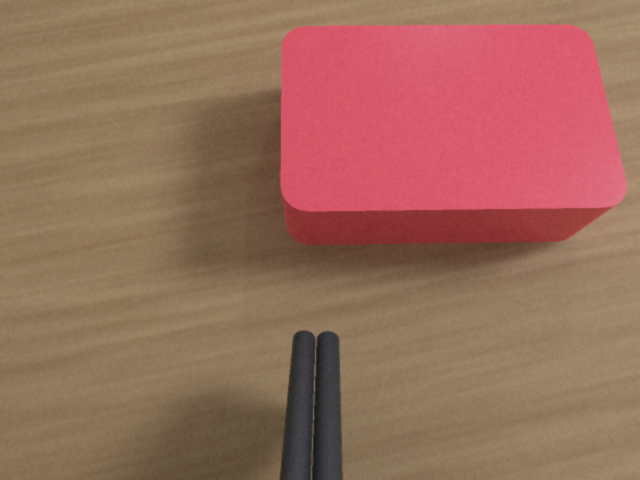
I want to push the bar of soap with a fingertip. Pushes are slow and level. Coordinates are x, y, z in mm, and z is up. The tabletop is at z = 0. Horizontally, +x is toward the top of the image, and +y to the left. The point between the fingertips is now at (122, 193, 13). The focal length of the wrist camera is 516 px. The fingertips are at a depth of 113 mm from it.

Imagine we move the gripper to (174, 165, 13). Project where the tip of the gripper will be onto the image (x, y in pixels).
(428, 155)

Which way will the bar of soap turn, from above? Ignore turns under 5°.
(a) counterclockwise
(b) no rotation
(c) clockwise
b
